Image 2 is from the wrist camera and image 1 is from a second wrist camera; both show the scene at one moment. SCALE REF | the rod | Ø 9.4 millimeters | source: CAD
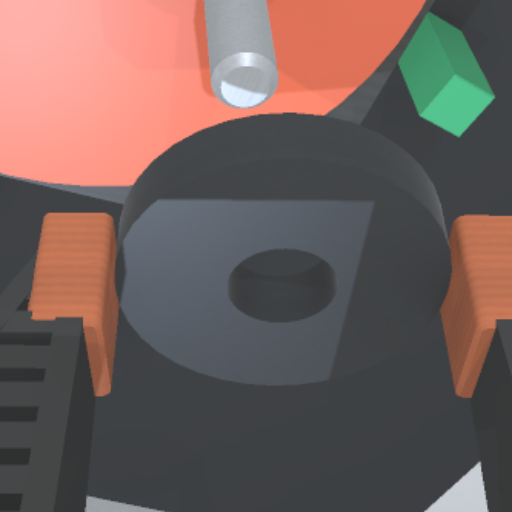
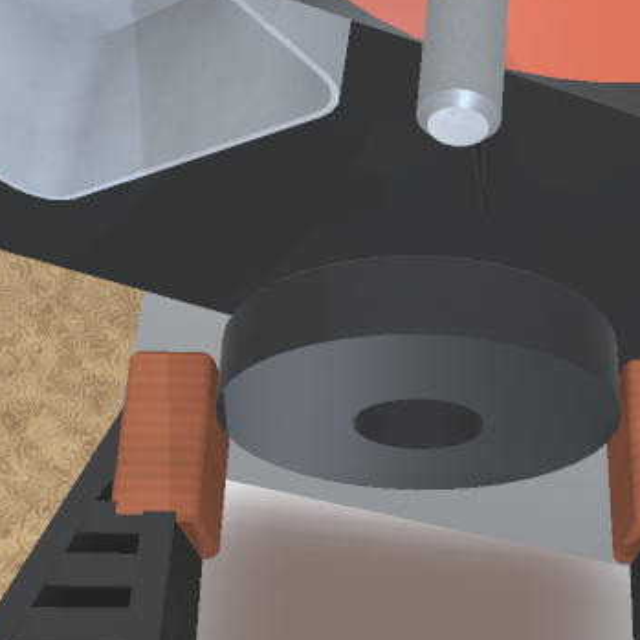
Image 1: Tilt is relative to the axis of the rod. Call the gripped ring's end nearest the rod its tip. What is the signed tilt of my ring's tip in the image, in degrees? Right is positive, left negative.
4°
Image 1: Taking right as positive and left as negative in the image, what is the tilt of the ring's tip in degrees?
4°
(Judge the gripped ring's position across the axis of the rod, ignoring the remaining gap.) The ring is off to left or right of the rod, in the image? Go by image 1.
Right
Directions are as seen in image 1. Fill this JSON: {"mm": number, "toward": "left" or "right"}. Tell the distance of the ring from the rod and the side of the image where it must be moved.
{"mm": 1.8, "toward": "left"}
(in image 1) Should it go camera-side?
Yes.
